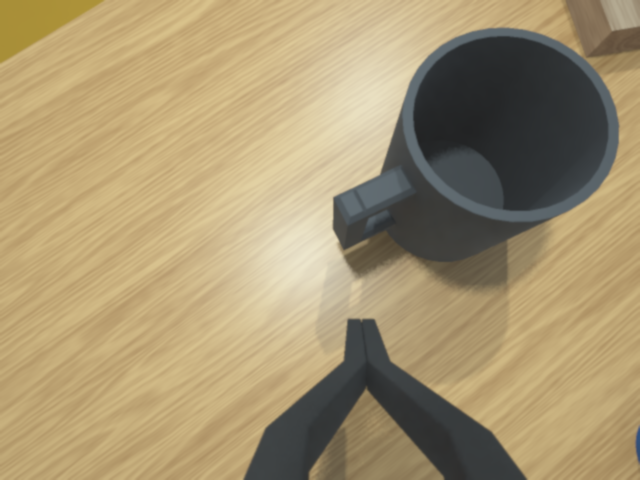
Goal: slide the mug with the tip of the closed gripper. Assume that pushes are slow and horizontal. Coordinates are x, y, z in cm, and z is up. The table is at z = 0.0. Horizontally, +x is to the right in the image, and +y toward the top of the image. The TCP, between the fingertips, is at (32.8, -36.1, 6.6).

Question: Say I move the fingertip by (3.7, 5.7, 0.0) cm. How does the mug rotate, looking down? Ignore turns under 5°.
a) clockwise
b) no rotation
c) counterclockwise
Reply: b

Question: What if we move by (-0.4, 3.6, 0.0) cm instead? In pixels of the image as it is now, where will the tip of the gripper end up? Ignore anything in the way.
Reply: (348, 232)
